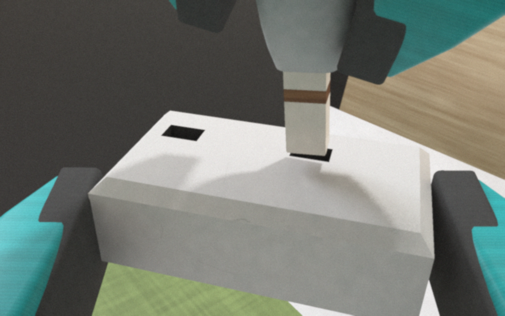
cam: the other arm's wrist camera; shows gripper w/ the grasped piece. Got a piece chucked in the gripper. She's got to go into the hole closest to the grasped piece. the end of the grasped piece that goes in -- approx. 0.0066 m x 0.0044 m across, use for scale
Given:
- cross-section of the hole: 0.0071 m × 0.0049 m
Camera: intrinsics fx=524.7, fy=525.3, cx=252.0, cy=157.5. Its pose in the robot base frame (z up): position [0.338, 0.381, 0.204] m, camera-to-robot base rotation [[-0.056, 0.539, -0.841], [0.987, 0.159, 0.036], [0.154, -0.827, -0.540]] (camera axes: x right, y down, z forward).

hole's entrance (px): (311, 152)
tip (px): (308, 147)
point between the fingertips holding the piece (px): (295, 9)
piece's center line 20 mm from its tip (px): (306, 33)
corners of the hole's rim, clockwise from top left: (294, 143), (332, 149), (329, 162), (289, 155)
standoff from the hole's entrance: 3.1 mm
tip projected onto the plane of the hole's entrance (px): (306, 163)
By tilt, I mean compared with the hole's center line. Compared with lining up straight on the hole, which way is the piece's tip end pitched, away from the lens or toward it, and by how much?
Away from the lens, 2°
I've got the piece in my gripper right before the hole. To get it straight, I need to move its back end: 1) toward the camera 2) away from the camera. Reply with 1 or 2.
2
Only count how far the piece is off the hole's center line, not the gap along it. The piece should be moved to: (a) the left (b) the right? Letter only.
b
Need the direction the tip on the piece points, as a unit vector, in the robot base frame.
[0.01, 0.22, -0.98]
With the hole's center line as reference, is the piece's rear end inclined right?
no
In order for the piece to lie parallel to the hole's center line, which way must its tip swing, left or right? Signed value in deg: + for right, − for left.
-5
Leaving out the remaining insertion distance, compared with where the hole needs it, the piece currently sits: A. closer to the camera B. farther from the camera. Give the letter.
A
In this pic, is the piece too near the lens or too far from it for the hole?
Too near
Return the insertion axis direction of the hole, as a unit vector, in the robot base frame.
[0.04, 0.13, -0.99]
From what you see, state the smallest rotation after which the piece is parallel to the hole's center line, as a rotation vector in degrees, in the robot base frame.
[-5, -2, 0]
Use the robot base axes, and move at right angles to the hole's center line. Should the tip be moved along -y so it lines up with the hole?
no
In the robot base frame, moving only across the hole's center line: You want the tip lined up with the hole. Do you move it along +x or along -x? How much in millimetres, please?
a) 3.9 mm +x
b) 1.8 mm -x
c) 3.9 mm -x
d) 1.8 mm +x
c
